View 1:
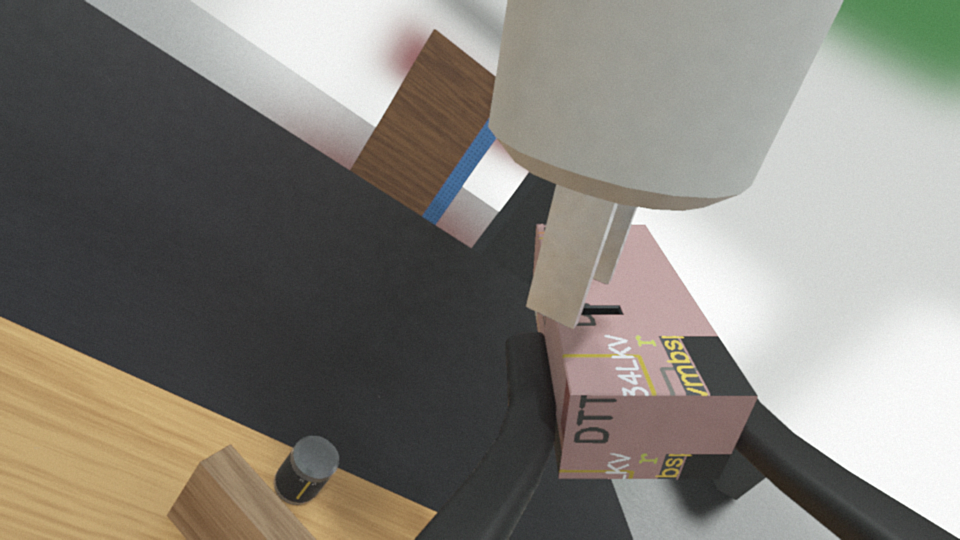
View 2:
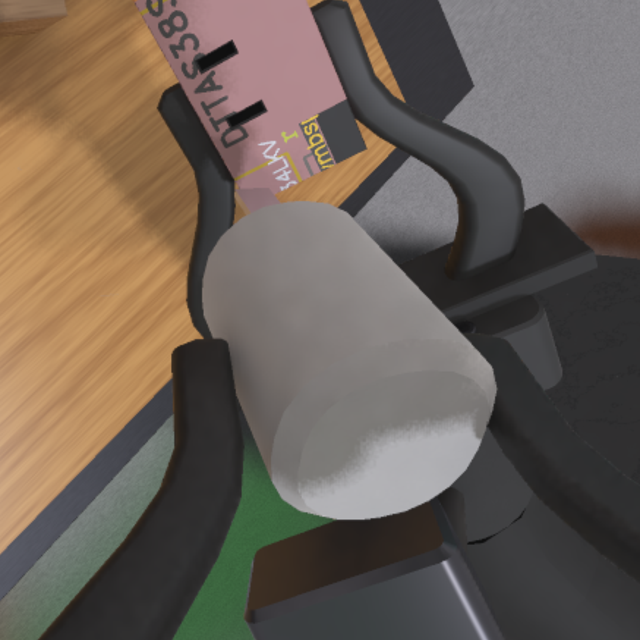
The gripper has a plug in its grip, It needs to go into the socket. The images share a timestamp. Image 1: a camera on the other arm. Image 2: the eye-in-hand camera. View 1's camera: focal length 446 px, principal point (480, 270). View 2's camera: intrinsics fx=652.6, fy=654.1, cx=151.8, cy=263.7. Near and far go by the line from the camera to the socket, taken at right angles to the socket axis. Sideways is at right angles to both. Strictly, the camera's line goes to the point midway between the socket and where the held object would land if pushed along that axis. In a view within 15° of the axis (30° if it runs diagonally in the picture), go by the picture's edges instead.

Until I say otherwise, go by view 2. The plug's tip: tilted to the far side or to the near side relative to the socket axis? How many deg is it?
2 degrees to the far side
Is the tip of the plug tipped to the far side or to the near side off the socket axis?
Far side
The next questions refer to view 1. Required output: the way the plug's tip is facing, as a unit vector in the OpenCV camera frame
[-0.14, 0.84, 0.53]
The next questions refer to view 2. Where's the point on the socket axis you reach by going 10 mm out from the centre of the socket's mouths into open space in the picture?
(239, 108)
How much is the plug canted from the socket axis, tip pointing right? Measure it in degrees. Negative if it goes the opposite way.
-9
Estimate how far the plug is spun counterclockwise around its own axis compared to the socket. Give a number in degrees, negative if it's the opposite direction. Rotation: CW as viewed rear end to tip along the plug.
-32
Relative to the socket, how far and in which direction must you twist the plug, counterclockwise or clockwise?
Twist it 32° counterclockwise.
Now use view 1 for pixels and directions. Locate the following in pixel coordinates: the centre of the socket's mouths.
(592, 288)
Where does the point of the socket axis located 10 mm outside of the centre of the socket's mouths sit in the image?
(599, 241)
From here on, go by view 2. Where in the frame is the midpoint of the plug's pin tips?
(247, 222)
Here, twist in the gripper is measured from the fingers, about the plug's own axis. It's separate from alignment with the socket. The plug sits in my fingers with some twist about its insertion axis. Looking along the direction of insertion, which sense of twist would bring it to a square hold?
Counterclockwise
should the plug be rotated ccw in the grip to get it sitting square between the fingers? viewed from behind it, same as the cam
yes
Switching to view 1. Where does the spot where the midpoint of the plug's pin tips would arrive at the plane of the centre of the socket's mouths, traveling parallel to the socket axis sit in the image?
(562, 365)
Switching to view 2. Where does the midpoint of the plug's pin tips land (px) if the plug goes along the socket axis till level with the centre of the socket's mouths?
(237, 188)
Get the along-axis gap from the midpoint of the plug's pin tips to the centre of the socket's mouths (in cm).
1.3
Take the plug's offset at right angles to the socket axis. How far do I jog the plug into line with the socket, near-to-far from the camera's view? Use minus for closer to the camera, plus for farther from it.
-21 mm
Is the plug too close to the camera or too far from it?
Too far
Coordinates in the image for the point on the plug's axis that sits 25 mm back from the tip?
(294, 297)
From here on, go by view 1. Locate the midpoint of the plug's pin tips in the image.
(571, 294)
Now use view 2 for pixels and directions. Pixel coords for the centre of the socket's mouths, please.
(231, 87)
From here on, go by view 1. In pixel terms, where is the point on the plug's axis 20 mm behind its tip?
(617, 145)
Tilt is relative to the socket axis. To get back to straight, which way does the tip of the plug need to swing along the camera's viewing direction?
Away from the camera
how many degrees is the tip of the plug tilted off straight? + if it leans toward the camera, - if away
+3°
